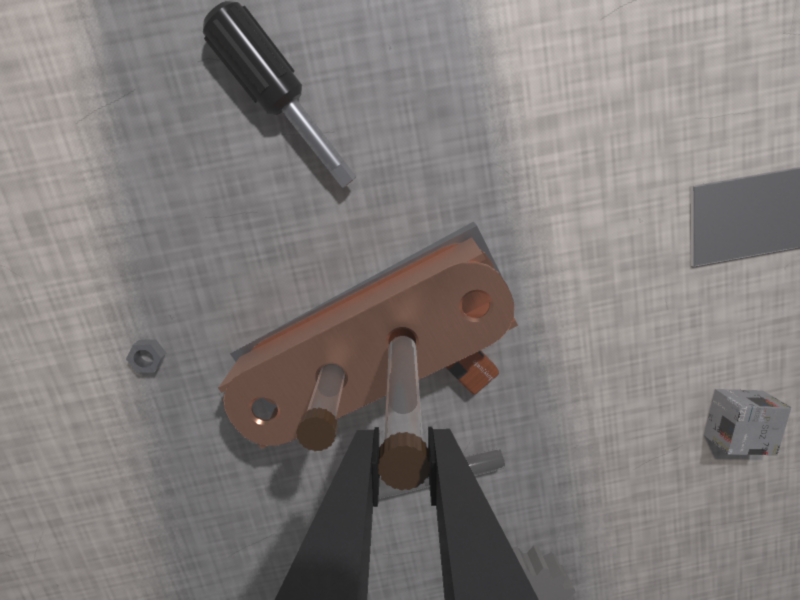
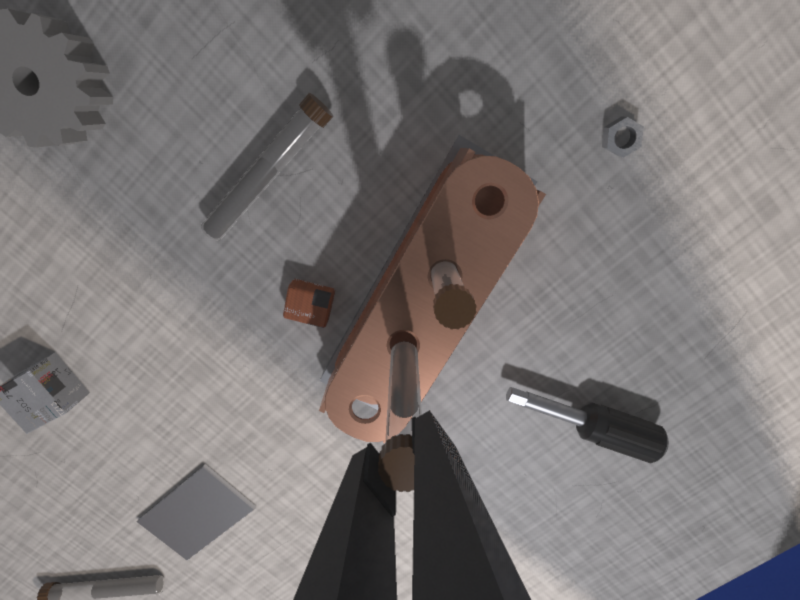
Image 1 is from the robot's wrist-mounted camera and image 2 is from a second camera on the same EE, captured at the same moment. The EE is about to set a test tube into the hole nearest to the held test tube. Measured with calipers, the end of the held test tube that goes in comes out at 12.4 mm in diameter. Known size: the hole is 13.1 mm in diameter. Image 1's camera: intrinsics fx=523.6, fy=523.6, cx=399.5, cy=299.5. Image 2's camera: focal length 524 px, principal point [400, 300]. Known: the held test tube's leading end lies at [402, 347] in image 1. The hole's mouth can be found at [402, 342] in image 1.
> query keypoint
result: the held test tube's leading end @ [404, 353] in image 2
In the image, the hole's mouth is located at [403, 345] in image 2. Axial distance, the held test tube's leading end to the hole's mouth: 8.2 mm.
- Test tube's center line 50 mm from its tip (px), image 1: [403, 402]
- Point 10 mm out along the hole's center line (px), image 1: [402, 351]
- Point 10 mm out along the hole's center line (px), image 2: [403, 353]
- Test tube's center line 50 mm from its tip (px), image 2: [404, 406]
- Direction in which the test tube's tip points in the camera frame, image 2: [0.01, -0.29, 0.96]
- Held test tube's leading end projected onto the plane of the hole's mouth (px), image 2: [404, 346]
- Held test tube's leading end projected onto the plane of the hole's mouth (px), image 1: [402, 340]
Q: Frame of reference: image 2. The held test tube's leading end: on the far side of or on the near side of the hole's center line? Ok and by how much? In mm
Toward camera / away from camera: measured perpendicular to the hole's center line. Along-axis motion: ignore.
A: Far side, 0.7 mm
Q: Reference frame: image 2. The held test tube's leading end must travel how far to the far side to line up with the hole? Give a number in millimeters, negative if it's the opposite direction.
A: -0.7
